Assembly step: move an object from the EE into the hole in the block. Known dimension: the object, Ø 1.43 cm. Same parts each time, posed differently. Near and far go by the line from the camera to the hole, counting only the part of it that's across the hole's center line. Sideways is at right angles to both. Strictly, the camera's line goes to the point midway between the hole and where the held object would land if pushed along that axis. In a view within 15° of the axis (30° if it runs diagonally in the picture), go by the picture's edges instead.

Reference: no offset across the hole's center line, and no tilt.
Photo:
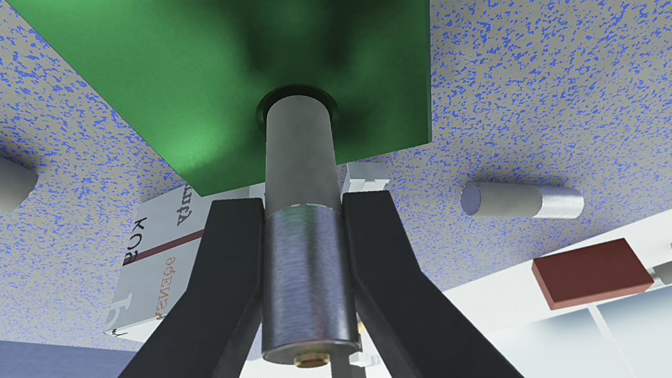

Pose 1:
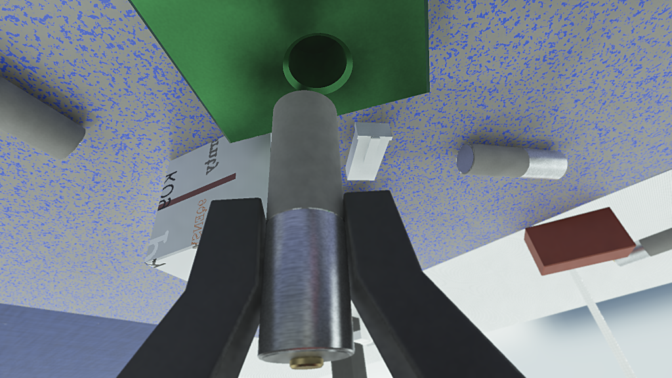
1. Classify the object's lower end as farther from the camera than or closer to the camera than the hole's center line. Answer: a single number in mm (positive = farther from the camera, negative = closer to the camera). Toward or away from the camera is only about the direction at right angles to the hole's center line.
-3.8
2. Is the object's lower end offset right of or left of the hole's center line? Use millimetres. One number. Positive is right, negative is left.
-4.4
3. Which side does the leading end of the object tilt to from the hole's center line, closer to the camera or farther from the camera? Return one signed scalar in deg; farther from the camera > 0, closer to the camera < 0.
-4
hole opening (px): (318, 66)
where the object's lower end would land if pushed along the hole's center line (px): (300, 55)
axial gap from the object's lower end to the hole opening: 23.4 mm

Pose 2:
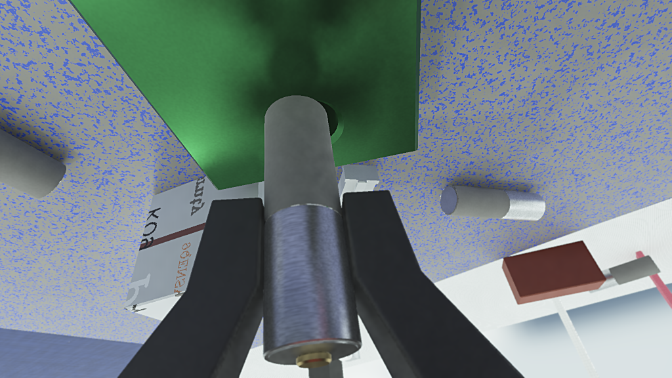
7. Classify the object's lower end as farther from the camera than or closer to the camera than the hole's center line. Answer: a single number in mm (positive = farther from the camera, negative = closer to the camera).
-12.6
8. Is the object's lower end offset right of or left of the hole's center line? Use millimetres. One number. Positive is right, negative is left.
-3.2
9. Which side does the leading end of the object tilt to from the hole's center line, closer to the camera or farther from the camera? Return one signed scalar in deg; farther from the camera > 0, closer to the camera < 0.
0
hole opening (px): (309, 127)
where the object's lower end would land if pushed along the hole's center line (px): (294, 90)
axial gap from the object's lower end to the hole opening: 10.8 mm

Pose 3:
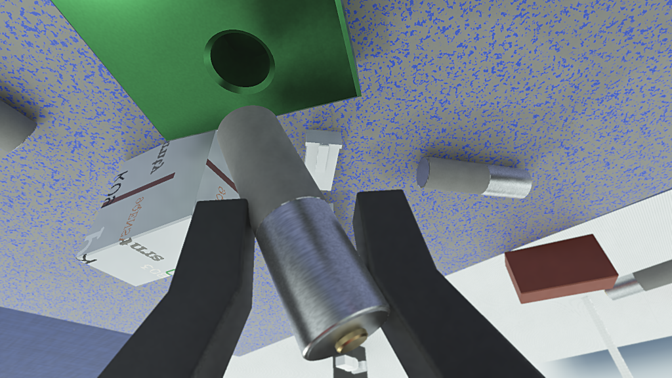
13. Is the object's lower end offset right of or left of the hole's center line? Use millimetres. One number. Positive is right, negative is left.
5.6
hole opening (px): (240, 64)
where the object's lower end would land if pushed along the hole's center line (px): (260, 68)
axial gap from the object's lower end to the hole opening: 27.7 mm

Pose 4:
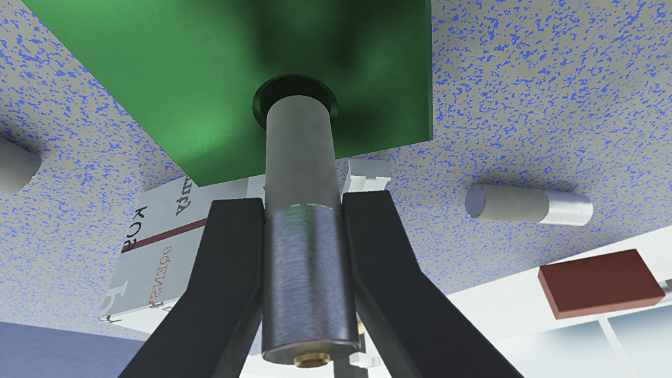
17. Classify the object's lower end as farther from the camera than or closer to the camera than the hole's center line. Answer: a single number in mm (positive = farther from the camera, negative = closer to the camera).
2.0
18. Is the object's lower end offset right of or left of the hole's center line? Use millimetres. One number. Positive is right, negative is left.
0.7
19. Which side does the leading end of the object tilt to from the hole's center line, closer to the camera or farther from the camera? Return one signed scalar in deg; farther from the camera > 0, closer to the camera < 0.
0
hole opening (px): (295, 110)
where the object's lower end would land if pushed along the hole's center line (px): (298, 117)
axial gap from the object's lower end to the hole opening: 0.7 mm

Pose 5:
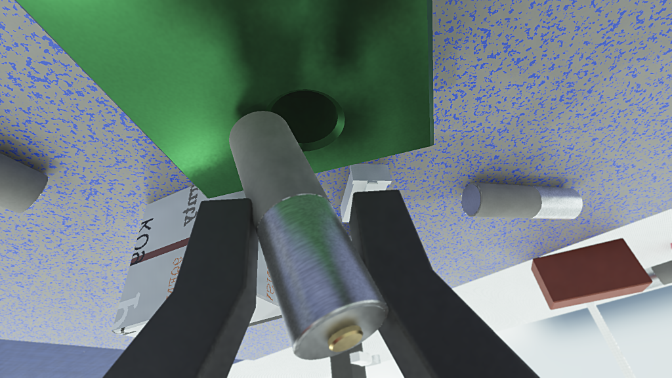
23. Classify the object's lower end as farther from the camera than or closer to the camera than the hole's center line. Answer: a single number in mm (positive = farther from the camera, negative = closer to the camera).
2.6
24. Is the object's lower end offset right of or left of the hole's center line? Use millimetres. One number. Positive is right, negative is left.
-10.4
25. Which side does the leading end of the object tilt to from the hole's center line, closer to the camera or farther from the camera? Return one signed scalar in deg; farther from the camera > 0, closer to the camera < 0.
11
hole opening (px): (304, 123)
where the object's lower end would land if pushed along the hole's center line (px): (260, 131)
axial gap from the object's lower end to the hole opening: 2.2 mm

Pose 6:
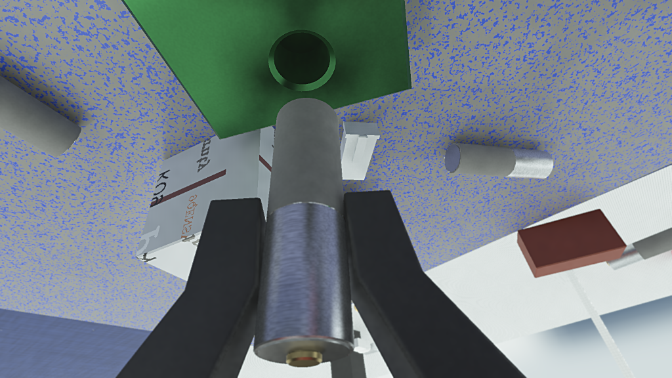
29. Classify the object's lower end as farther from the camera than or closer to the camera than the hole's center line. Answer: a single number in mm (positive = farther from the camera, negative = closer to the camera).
-1.9
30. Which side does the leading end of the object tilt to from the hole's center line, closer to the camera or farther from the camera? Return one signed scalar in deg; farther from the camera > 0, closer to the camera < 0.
0
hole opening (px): (302, 62)
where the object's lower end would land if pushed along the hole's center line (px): (302, 56)
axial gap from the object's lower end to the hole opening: 28.6 mm
